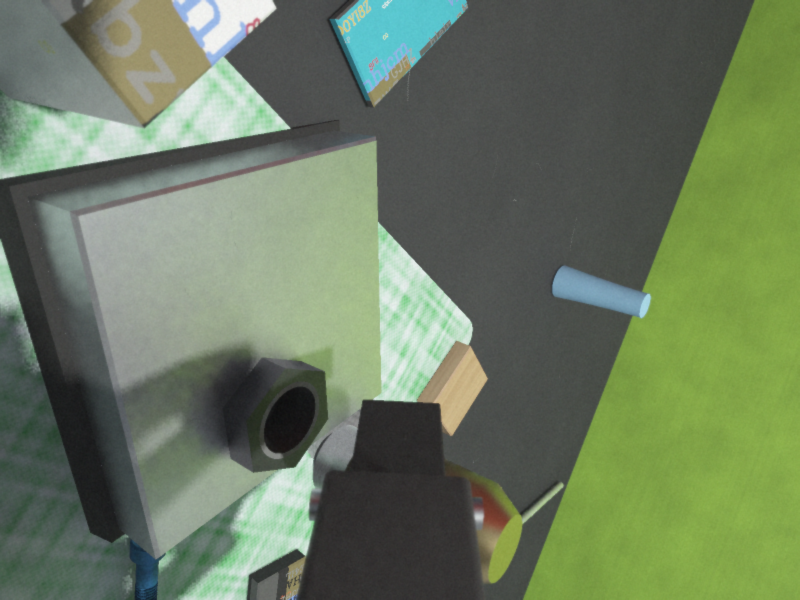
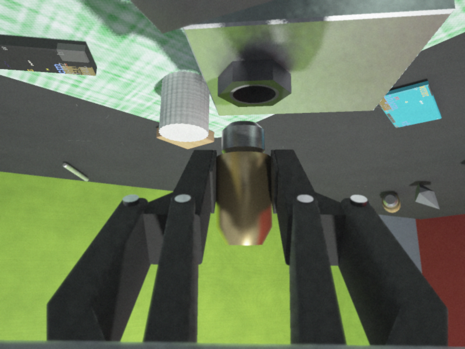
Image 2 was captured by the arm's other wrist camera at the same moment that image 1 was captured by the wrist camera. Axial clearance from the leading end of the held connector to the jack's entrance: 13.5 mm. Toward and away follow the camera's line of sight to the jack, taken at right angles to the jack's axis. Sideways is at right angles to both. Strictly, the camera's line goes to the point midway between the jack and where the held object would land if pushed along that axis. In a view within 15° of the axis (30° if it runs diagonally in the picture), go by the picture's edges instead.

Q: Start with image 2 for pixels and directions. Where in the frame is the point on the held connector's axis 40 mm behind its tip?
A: (244, 221)

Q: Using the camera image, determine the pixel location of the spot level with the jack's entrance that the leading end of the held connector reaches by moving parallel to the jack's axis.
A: (243, 95)

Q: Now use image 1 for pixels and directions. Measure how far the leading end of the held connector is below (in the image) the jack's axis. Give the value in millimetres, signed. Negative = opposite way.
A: 3

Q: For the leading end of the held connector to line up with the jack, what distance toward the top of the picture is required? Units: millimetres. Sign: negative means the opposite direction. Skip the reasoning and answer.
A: 3

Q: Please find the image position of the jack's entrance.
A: (290, 420)

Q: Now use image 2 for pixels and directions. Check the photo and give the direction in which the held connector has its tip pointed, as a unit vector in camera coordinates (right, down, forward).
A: [0.00, -0.98, 0.18]

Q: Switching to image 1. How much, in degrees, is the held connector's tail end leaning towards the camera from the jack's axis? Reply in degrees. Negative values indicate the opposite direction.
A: 0

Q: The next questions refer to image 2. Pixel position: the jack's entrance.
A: (254, 94)

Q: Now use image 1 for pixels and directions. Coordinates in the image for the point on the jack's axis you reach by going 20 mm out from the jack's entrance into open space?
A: (349, 450)

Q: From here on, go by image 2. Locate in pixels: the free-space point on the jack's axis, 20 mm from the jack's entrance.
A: (254, 140)

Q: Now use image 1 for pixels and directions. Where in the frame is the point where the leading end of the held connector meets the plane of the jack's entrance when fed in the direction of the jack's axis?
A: (292, 434)

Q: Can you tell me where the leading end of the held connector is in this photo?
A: (330, 455)

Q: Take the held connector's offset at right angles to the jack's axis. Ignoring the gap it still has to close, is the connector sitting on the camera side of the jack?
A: No

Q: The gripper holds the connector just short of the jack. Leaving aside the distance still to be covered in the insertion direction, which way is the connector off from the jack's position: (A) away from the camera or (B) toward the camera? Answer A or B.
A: A

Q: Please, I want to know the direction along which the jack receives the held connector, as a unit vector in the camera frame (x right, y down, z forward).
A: [-0.80, -0.26, 0.54]

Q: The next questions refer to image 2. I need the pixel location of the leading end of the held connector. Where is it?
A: (243, 125)

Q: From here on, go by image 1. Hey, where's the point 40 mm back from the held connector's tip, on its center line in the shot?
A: (467, 528)
